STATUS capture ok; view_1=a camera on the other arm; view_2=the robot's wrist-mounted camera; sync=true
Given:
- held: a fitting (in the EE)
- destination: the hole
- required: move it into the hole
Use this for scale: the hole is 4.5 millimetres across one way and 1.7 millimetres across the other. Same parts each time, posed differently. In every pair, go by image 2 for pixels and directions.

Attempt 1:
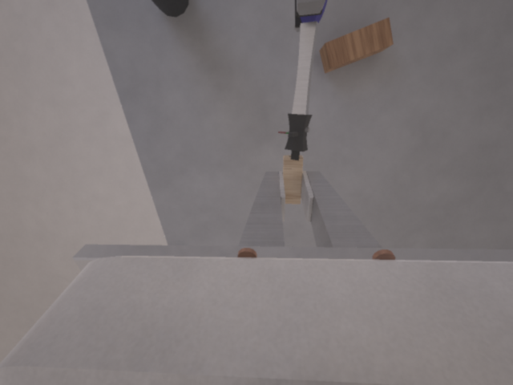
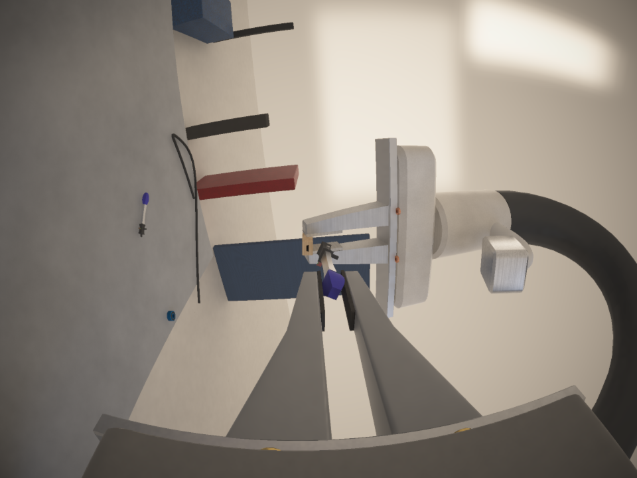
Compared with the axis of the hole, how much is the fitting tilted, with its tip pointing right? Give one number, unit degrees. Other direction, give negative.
-0.5
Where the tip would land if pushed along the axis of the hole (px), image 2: [323, 247]

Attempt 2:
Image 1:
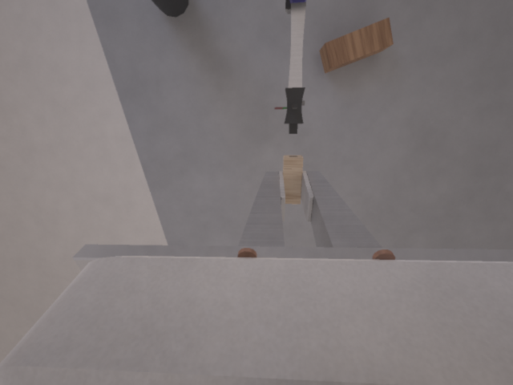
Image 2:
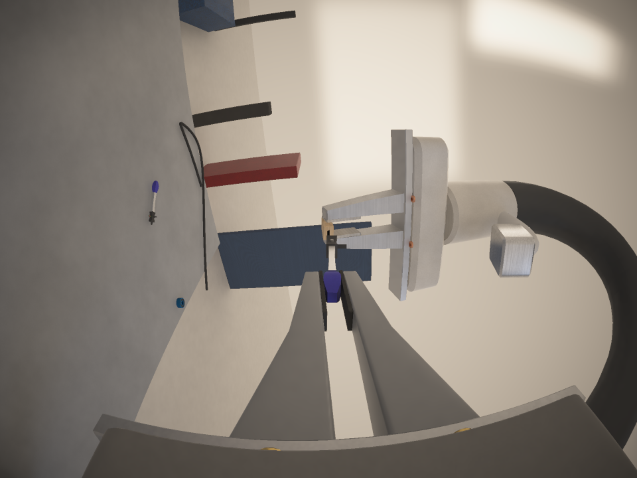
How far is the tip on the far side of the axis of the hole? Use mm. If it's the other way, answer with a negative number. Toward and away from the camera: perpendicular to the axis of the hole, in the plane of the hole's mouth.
1
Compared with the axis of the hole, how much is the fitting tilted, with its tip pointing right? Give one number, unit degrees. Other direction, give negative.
4.2
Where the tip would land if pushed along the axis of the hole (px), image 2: [330, 234]
